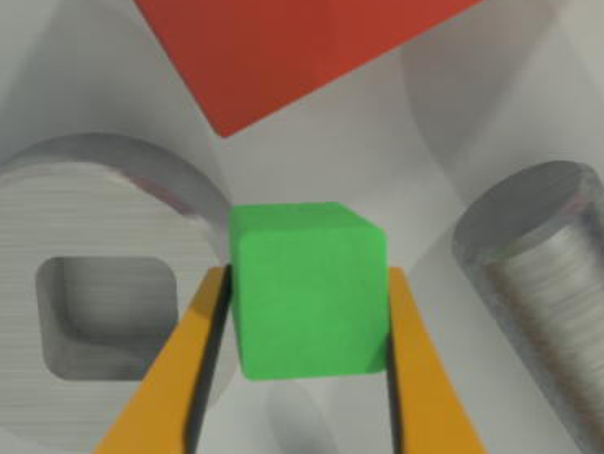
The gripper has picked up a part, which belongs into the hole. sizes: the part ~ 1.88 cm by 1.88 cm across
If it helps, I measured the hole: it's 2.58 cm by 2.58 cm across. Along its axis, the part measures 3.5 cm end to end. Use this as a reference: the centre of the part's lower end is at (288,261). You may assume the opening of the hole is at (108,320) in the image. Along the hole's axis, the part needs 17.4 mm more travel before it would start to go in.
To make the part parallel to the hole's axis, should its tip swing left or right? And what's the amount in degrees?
Right, 3 degrees

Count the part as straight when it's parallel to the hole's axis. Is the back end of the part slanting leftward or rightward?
It slants rightward.

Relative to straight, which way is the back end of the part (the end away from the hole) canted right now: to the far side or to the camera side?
Camera side

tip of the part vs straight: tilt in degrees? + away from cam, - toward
+18°

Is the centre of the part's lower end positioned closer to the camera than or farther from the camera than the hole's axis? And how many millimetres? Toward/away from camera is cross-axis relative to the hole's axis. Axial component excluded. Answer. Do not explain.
Closer, 29.9 mm

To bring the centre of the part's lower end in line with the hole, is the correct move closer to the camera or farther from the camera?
Farther

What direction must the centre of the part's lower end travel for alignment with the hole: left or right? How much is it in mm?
Left, 26.3 mm

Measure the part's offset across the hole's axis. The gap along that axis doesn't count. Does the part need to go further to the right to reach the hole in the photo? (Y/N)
N

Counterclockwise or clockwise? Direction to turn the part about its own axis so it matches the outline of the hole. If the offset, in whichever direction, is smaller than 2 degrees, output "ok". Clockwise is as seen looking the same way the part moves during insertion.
ok

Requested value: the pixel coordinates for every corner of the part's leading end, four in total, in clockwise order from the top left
(228,205), (344,201), (347,316), (231,322)

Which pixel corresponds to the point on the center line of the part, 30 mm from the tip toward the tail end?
(310,296)

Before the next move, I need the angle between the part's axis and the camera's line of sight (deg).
10 degrees

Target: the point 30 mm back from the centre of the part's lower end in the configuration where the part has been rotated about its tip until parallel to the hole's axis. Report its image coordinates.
(277,357)

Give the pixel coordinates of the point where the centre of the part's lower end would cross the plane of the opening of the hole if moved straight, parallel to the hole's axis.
(293,220)

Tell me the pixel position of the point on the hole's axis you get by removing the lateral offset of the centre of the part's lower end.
(85,369)
